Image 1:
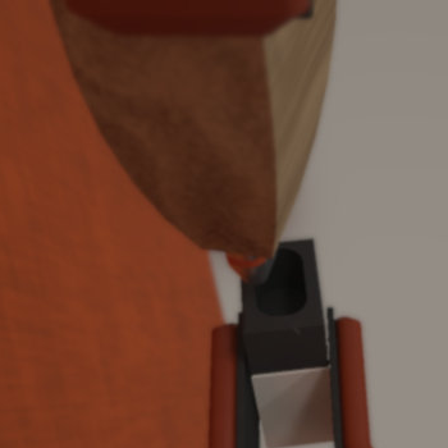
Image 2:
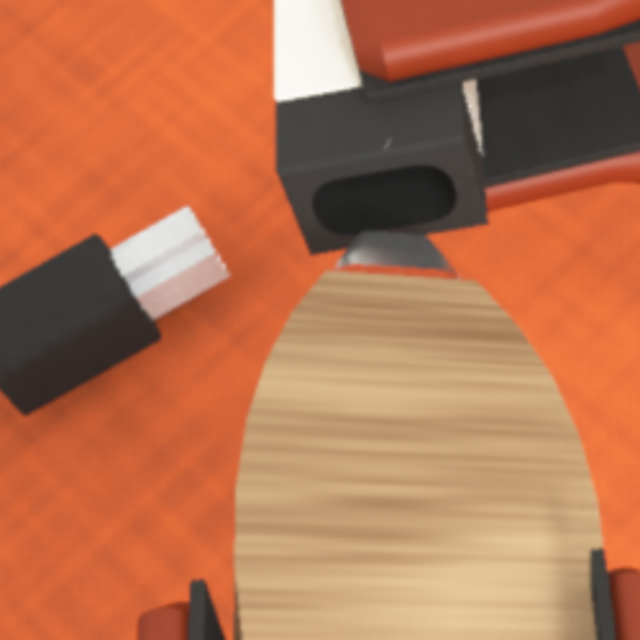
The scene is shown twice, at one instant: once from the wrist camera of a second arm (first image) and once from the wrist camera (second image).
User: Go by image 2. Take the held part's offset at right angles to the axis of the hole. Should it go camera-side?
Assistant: Yes.
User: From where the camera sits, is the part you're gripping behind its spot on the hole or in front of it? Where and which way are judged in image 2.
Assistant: Behind
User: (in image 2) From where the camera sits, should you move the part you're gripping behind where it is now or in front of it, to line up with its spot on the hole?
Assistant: In front
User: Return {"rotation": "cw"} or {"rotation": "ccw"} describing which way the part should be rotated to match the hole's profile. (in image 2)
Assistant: {"rotation": "ccw"}
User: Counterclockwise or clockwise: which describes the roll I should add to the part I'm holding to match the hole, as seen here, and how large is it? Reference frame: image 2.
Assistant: Counterclockwise, 19°.
